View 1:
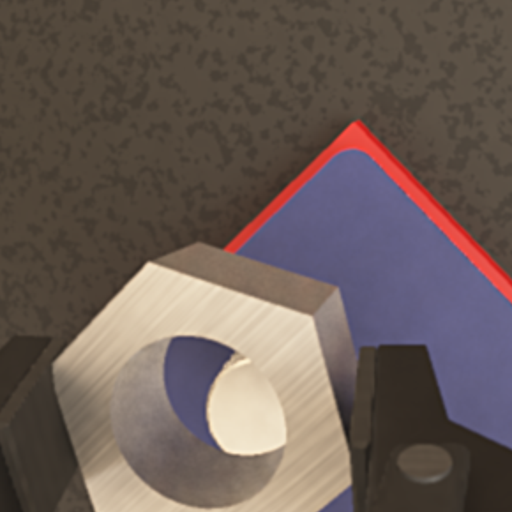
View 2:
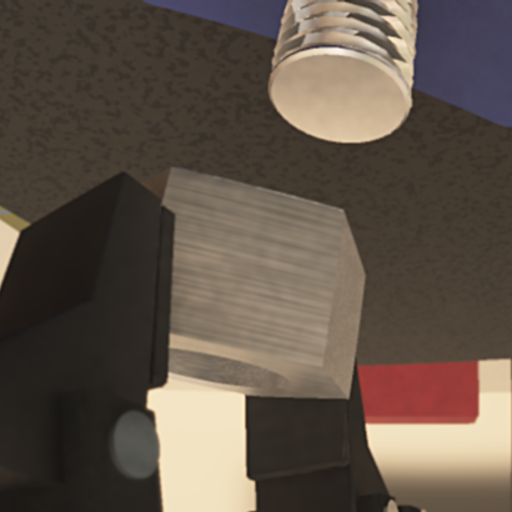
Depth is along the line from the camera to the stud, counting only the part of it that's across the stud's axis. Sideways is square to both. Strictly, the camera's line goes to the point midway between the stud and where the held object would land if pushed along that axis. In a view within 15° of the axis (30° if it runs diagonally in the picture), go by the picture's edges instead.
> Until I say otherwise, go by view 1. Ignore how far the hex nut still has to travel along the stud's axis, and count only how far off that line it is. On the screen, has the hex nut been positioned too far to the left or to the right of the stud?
It has been positioned too far to the left.
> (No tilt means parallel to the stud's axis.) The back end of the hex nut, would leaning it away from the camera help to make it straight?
No
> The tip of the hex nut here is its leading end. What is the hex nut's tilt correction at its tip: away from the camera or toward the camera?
The tip needs 2° away from the camera.
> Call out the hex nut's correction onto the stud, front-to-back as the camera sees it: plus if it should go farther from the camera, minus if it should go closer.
+10.4 mm
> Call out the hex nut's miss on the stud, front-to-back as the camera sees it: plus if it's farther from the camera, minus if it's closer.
-10.4 mm
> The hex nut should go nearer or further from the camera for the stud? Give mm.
Further, 10.4 mm.
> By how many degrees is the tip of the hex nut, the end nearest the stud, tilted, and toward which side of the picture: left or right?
3° to the right
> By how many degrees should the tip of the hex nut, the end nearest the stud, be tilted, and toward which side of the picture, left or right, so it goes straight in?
3° to the left
